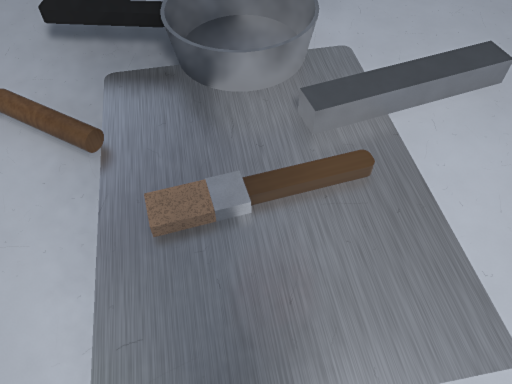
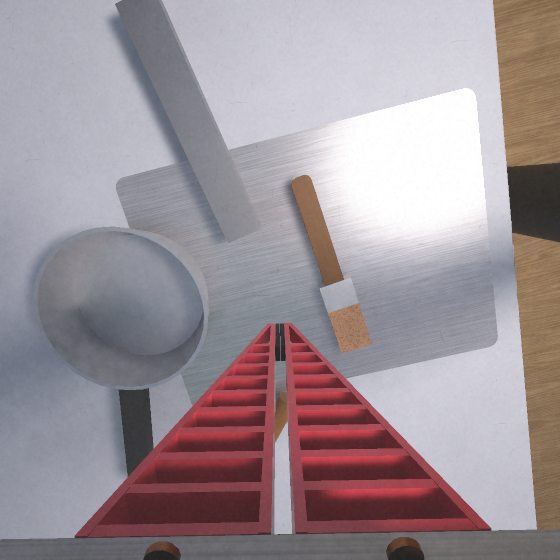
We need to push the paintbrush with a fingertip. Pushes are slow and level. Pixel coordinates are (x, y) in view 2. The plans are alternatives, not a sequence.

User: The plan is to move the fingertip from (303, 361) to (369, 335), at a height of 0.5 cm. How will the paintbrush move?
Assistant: It slides, and turns counterclockwise by about 20° (seen from above).

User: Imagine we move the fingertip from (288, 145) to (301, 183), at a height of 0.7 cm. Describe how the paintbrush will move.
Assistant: It slides along with almost no turn.

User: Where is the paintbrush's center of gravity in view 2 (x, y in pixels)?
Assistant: (332, 276)

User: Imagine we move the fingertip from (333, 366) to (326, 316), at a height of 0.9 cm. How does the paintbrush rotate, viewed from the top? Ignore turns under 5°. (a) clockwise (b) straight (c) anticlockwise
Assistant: b

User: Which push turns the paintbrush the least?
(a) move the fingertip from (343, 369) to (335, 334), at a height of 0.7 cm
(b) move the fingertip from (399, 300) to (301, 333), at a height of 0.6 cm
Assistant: (a)

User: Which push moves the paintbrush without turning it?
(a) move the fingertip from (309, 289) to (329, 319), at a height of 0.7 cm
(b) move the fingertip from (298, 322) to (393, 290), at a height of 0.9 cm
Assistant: (a)
